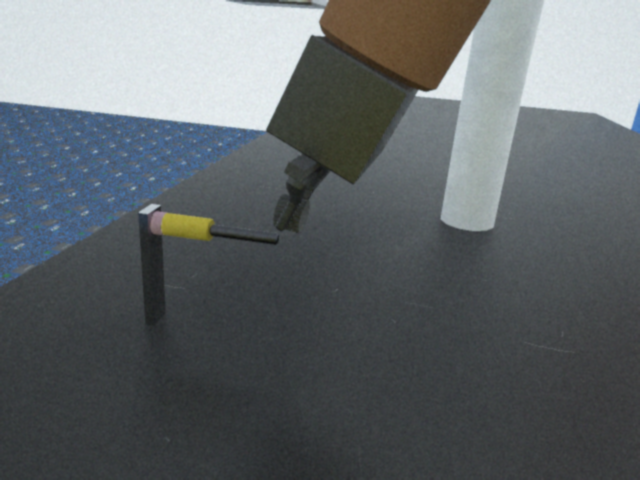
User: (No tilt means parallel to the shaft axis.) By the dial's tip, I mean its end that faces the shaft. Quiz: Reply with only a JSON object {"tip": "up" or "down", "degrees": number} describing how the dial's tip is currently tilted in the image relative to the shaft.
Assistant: {"tip": "up", "degrees": 9}
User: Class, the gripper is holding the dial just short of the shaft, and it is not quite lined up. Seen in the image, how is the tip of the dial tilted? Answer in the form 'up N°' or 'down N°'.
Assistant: up 9°
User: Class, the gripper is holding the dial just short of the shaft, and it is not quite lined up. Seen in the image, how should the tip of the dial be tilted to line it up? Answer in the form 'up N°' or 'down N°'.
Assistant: down 9°
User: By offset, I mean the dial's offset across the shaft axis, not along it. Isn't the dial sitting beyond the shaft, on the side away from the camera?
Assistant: No
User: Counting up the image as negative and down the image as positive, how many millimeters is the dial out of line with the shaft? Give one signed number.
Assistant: -16.7 mm
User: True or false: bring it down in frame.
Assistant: True
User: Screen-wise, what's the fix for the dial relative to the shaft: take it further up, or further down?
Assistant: Take it further down on the screen.
